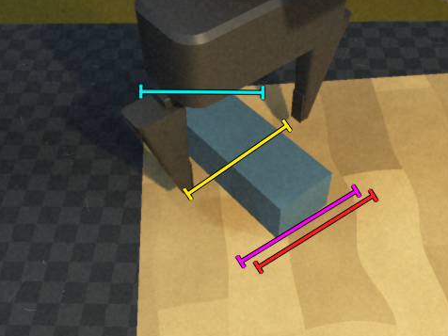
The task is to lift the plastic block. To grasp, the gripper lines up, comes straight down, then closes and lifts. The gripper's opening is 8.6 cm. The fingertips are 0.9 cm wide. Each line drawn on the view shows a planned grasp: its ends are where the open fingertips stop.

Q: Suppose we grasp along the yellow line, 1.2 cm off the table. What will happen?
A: It's held firmly, and lifts cleanly.
